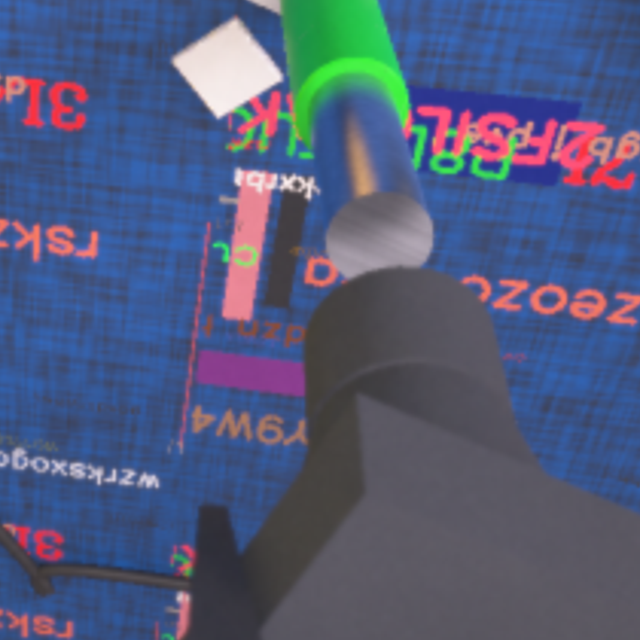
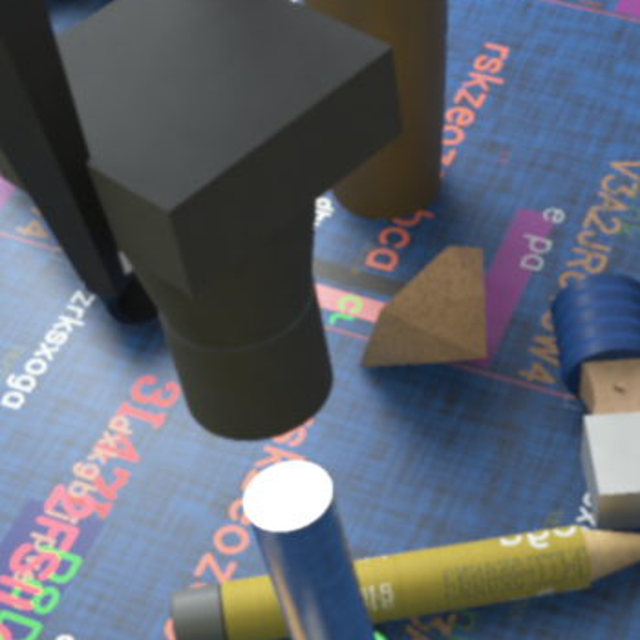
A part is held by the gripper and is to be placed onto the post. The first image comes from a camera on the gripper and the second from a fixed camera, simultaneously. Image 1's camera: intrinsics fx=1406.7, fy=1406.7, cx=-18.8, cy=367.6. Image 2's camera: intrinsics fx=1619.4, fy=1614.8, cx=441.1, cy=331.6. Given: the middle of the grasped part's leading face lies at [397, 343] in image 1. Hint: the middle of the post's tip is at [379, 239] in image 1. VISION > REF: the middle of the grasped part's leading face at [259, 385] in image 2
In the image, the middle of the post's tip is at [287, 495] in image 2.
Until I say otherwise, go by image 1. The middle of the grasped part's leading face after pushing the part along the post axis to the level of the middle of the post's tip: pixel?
[377, 249]
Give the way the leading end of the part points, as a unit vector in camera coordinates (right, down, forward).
[0.16, -0.57, 0.80]
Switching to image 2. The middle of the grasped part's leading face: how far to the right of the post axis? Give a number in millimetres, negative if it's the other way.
1.3
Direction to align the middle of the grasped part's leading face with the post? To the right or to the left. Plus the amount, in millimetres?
1.3 mm left
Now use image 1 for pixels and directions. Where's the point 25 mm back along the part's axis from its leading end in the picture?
[412, 454]
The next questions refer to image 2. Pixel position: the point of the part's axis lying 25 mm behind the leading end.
[233, 282]
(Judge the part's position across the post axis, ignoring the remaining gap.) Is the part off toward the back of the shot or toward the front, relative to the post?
Toward the front
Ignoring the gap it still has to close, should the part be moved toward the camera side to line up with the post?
No
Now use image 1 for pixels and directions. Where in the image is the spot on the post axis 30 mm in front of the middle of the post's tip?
[399, 333]
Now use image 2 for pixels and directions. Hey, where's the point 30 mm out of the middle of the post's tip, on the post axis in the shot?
[251, 383]
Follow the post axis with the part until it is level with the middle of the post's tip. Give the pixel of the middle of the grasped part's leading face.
[295, 497]
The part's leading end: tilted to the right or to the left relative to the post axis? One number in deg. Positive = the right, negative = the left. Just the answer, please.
-3
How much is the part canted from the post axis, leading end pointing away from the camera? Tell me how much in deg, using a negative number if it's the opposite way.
3
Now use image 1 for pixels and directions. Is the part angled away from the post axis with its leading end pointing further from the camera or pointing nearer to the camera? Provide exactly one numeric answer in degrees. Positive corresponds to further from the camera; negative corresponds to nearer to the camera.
-3
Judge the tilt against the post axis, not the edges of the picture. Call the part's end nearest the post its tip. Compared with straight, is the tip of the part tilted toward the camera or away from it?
The tip is tilted 3° toward the camera.
